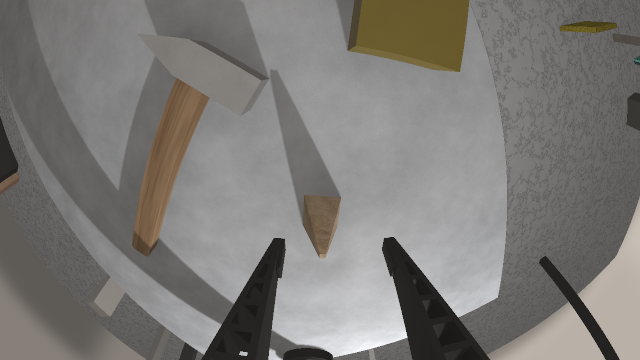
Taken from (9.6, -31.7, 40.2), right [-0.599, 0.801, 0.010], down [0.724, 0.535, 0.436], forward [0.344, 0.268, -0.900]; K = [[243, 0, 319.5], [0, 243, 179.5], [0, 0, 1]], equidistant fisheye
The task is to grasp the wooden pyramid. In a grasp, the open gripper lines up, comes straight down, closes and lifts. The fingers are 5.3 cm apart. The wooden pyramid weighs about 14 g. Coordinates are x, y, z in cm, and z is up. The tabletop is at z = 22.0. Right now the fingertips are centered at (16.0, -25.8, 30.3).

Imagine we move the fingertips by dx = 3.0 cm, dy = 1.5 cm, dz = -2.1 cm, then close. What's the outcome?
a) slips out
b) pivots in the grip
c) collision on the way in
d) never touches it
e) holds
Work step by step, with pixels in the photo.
Open fingertips: (284, 259) and (360, 259)
Their height above the table: 6.2 cm
Way in: clear.
Between the pads: nothing. They close 0.4 cm short of it.
Answer: d

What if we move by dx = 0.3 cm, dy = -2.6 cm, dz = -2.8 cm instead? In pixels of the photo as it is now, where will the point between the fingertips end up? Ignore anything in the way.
(294, 197)

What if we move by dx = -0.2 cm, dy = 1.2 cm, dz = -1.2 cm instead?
(351, 238)

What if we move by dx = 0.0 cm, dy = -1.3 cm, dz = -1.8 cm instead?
(314, 213)
